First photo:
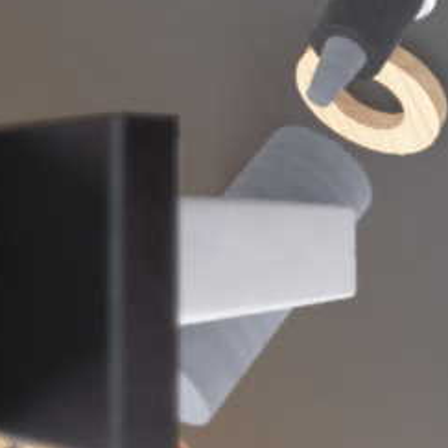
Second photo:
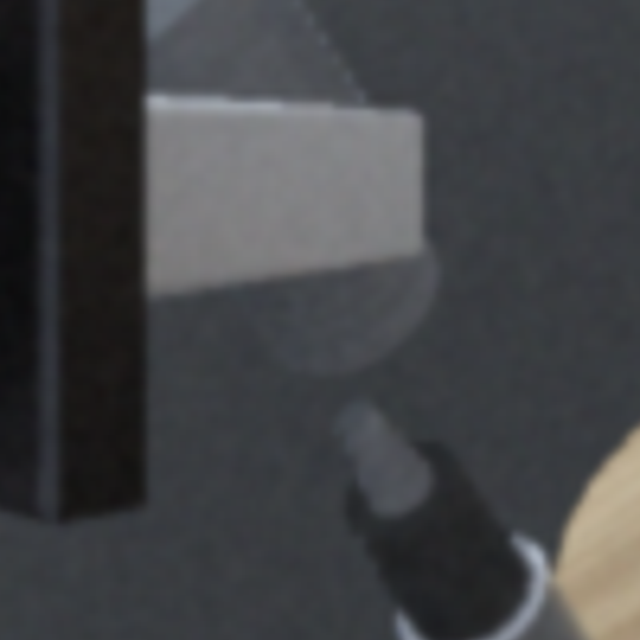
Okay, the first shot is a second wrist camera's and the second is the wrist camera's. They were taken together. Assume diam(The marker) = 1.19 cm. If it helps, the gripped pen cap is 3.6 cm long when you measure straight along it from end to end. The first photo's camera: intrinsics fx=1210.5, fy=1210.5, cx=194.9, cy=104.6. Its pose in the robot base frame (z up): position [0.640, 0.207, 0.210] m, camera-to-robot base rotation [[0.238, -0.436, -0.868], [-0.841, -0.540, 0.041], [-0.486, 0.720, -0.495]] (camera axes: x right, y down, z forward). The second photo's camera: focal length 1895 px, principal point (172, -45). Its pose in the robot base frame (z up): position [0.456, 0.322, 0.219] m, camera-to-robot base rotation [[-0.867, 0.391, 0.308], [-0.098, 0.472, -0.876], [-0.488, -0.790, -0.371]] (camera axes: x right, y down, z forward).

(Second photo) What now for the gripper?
Tilt the gripped pen cap's rear end 3° right and 6° to the far side, pivoting on its leading end. Move the gripped pen cap 5.2 mm left and 3.8 mm to the near side. Then guide it straight on.
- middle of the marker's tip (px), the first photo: (317, 98)
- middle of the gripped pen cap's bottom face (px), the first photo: (321, 169)
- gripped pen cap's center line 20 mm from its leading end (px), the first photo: (235, 278)
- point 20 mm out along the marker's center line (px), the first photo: (247, 214)
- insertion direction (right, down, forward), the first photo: [0.49, -0.72, 0.50]
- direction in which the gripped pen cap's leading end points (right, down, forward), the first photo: [0.58, -0.64, 0.50]
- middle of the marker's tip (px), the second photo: (354, 416)
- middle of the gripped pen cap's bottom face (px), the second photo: (355, 302)
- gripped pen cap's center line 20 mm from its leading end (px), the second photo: (238, 140)
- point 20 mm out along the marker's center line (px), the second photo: (240, 239)
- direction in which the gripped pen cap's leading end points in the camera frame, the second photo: [0.51, 0.72, 0.47]
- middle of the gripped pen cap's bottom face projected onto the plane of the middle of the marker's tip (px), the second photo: (391, 360)
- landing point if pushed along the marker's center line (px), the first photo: (343, 131)
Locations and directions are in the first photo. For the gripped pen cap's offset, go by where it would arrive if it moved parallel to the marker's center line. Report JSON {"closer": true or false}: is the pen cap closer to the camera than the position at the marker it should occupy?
{"closer": false}
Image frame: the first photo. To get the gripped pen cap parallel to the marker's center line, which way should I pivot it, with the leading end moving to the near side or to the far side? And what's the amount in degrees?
near side, 1°
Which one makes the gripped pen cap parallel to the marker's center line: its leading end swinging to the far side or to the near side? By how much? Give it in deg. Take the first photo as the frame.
near side, 1°
